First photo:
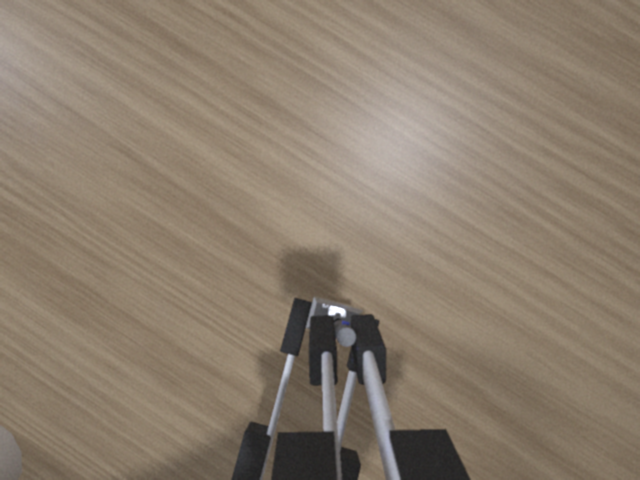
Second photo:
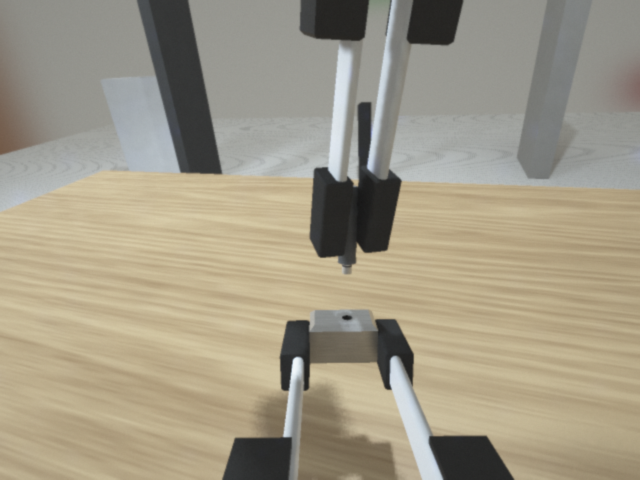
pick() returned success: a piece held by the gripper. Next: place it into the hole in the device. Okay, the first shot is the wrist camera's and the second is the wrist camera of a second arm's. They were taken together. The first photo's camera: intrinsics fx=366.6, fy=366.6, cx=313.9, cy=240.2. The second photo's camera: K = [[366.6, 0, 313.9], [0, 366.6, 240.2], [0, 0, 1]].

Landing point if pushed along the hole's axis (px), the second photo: (346,317)
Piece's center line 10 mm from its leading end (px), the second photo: (347,248)
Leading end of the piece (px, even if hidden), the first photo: (339,327)
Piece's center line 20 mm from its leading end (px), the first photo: (343,332)
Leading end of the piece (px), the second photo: (346,273)
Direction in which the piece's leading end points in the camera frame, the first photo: [-0.01, 0.13, 0.99]
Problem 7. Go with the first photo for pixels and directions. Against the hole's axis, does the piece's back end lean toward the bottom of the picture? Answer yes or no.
No
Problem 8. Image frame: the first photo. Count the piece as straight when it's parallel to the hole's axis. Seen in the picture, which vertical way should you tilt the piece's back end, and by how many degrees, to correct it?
Down, 2°
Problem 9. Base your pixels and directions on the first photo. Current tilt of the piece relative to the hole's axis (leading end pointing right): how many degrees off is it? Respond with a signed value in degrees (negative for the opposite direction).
-1
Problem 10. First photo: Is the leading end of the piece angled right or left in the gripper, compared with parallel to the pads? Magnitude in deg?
1° left
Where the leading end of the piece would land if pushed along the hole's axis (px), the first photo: (337,322)
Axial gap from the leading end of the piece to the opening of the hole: 19 mm
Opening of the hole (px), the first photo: (337,322)
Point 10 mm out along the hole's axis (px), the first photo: (339,325)
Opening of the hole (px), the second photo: (347,317)
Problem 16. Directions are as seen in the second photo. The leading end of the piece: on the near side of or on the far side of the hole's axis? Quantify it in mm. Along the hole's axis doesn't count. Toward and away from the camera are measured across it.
0 mm
